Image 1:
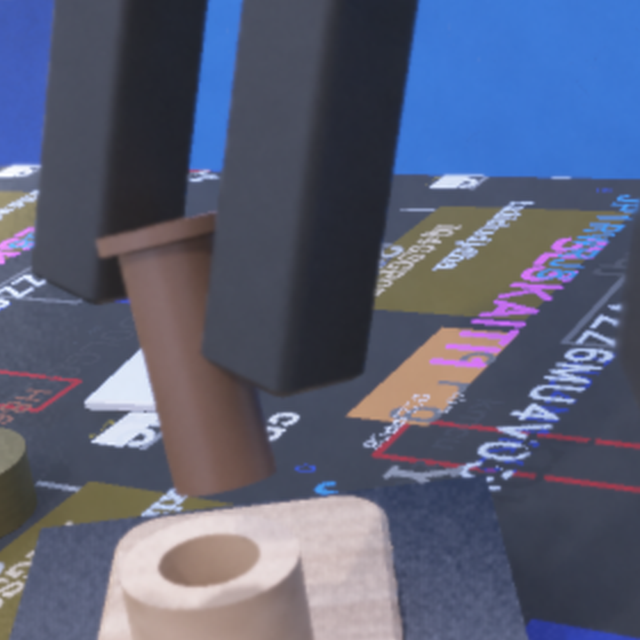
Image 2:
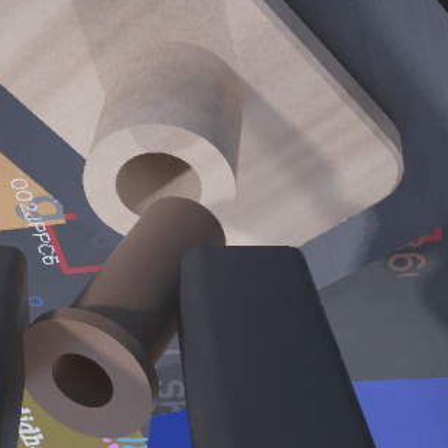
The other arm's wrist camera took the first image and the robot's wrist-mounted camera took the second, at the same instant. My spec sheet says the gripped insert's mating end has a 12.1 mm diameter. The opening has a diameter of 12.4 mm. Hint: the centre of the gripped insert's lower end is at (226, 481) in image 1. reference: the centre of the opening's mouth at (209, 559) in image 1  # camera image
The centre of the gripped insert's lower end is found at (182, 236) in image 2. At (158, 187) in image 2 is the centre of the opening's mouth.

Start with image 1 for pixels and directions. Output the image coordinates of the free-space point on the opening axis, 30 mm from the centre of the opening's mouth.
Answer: (167, 327)

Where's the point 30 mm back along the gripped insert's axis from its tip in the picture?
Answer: (165, 228)

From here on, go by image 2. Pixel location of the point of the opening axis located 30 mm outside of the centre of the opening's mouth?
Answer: (128, 344)

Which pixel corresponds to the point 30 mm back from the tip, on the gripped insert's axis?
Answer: (84, 377)

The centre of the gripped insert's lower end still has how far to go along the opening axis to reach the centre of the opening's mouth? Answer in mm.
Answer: 11 mm

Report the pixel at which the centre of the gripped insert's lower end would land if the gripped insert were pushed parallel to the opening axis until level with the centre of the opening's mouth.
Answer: (190, 184)

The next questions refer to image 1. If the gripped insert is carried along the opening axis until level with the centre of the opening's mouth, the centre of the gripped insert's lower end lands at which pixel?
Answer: (241, 566)

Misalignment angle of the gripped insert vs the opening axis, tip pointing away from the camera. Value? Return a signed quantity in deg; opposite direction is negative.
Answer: -16.7

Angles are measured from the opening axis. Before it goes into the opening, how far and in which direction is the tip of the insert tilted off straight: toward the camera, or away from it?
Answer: 16.7° toward the camera

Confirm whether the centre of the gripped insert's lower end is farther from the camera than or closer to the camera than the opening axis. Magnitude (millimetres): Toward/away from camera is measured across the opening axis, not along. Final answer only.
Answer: closer, 3 mm
